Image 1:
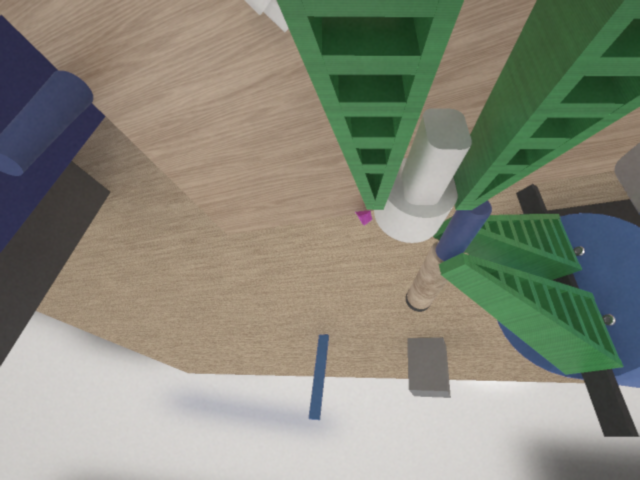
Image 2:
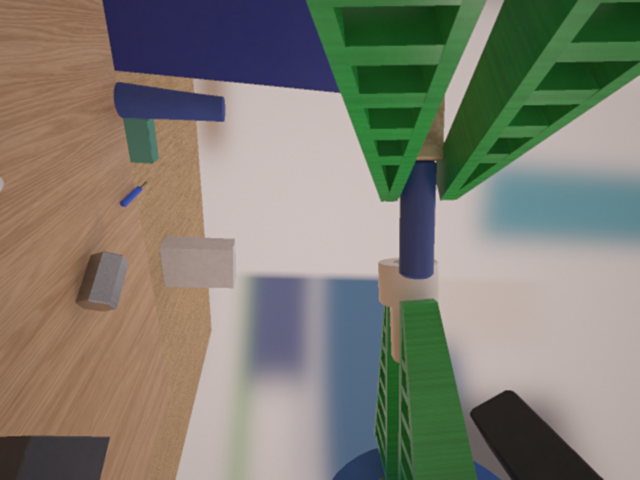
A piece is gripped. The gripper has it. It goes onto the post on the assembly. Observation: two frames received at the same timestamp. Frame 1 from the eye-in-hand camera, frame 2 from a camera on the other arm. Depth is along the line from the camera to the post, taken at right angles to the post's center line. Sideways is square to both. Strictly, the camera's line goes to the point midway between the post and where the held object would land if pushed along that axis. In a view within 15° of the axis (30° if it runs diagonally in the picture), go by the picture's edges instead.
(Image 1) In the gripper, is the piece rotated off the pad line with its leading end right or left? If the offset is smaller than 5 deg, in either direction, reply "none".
none

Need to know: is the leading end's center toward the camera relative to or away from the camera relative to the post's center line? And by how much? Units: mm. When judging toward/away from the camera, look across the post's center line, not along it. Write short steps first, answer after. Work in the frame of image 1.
Image 1: leading end at [407, 213], post at [477, 204]
Image 2: leading end at [407, 261], post at [415, 275]
Let g be the gap along the axis, d the offset away from image 1's camera, and s the offset to the right in image 1
s ≈ -17.2 mm
In image 1 it looks -11.3 mm out along the axis: 0.66 g + 0.74 d + 0.08 s = -11.3
In image 2 it looks -4.8 mm out along the axis: 0.97 g + 0.18 d + 0.17 s = -4.8
Solving: g = 0.7 mm, d = -14.0 mm
=> toward, 14.0 mm

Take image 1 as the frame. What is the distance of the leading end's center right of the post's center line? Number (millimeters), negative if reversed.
-17.2

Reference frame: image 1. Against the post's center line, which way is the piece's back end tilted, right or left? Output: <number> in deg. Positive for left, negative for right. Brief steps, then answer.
Leading end at [407, 213]
30 mm back along its center line: [440, 141]
If it were straight, that would be at [432, 138]
The difference has a component of 8.6 px right
At about 4.54 px/mm, that's 8.6 / 4.54 = 1.9 mm
Its back end leans asin(1.9 / 30) = 4° that way, so its leading end points left
=> -4

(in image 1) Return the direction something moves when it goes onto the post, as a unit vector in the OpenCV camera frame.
[0.03, 0.50, 0.86]

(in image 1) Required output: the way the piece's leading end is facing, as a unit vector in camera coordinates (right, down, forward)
[-0.03, 0.48, 0.88]

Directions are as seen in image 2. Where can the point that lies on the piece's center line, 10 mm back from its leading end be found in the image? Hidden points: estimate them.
[408, 290]

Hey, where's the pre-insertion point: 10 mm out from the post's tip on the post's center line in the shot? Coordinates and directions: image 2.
[415, 310]

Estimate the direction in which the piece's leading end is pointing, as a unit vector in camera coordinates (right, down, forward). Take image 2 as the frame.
[-0.05, -0.99, -0.09]

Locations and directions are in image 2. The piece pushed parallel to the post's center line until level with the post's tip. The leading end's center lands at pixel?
[407, 259]

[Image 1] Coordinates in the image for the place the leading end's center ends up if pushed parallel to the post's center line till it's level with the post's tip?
[406, 215]
